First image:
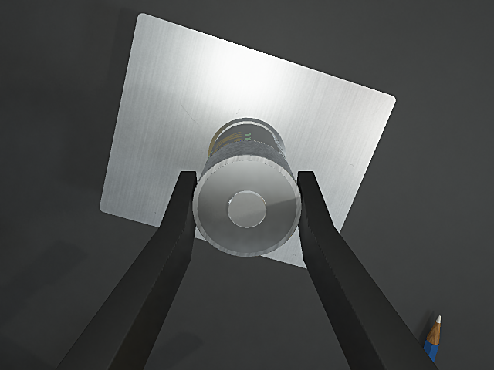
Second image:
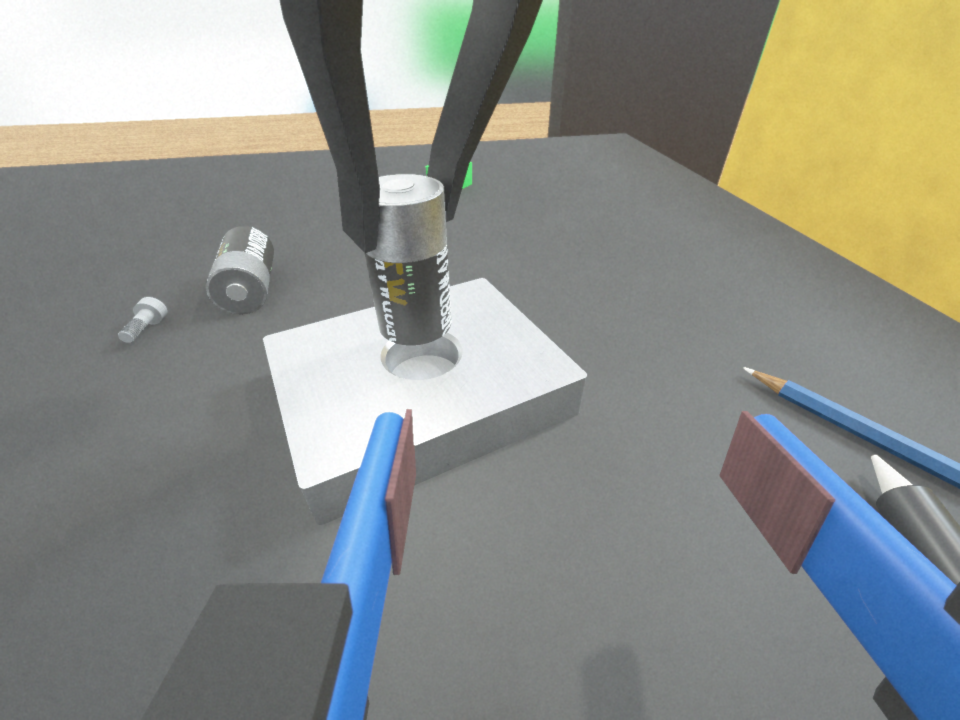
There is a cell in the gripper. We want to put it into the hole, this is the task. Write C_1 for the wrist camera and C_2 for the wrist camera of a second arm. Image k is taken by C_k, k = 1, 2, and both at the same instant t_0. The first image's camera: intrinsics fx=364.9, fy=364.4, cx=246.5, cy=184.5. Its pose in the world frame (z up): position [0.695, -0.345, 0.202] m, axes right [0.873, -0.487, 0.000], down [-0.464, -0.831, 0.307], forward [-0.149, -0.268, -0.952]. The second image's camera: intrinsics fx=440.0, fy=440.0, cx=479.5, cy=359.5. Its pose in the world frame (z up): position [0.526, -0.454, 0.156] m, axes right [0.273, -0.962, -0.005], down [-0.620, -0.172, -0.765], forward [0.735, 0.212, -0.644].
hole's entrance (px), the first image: (246, 156)
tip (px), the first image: (247, 159)
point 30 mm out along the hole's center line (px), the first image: (246, 173)
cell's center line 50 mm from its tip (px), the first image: (247, 196)
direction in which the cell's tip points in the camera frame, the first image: [0.00, -0.31, 0.95]
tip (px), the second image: (415, 323)
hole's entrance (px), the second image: (421, 352)
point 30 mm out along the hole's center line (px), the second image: (415, 298)
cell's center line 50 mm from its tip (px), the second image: (402, 217)
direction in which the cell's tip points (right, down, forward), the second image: [0.01, 0.77, 0.64]
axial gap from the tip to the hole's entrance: 15.4 mm
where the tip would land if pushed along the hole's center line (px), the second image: (418, 350)
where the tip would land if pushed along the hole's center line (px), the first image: (247, 152)
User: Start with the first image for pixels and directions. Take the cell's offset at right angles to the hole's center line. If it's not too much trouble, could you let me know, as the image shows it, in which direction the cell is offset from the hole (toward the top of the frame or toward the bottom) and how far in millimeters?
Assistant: Toward the top of the frame, 2.4 mm
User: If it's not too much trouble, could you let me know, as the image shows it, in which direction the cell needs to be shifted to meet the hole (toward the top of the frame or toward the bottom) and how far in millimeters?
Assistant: Toward the bottom of the frame, 2.4 mm
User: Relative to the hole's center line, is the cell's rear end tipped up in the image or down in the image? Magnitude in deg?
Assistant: 0°
